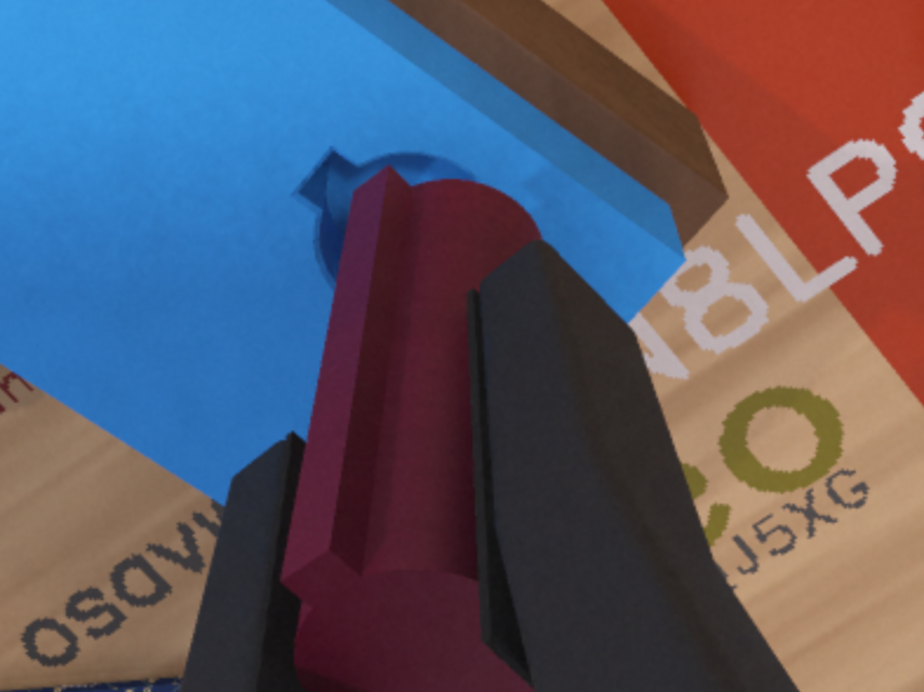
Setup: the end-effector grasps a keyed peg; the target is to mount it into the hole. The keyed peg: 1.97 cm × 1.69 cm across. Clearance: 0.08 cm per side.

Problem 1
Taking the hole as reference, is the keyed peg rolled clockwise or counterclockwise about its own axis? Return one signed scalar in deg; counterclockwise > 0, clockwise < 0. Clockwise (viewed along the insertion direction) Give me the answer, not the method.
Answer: -10
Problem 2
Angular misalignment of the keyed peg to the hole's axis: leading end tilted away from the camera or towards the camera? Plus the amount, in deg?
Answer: 7° towards
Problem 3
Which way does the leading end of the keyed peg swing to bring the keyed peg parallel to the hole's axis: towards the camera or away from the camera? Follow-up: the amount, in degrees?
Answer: 7° away
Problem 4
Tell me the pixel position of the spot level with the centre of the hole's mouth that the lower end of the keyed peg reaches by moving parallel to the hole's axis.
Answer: (451, 188)
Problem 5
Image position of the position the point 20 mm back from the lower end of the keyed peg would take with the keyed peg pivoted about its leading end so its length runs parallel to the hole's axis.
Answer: (457, 379)
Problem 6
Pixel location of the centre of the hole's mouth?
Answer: (409, 239)
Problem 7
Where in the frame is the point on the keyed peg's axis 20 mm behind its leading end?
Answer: (441, 404)
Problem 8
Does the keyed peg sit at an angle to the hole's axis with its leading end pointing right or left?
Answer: right
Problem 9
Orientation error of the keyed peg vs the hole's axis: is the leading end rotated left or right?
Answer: right
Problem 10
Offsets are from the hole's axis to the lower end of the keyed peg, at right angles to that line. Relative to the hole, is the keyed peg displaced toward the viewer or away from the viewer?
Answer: Toward the viewer
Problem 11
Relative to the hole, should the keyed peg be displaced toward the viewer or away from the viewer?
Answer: Away from the viewer
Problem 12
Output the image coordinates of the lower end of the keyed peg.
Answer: (453, 256)
